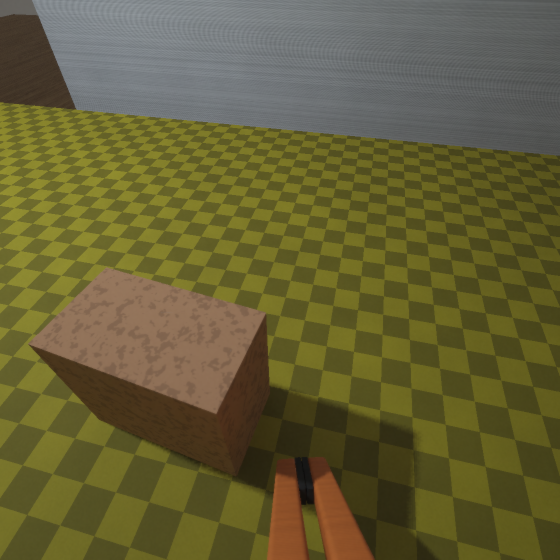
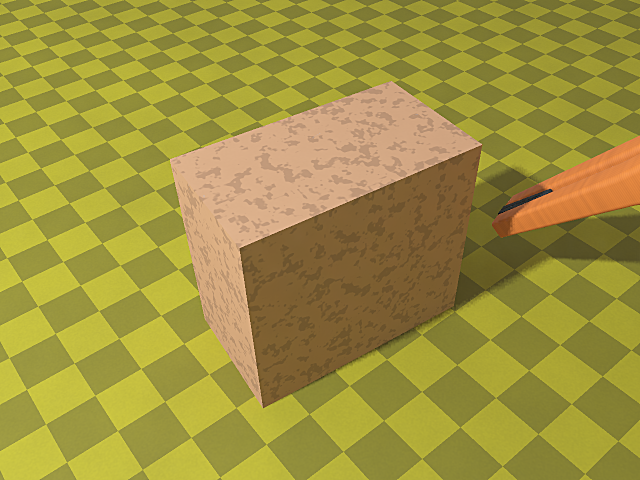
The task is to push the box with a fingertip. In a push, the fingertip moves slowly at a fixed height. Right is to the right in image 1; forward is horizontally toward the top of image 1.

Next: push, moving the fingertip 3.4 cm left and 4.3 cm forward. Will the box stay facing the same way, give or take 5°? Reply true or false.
false

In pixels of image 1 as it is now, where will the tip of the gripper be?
(226, 364)

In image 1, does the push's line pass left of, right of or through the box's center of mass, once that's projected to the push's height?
Right of it

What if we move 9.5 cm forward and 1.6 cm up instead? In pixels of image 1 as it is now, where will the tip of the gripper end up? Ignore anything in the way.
(294, 264)

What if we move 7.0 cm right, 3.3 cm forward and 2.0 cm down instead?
(437, 403)
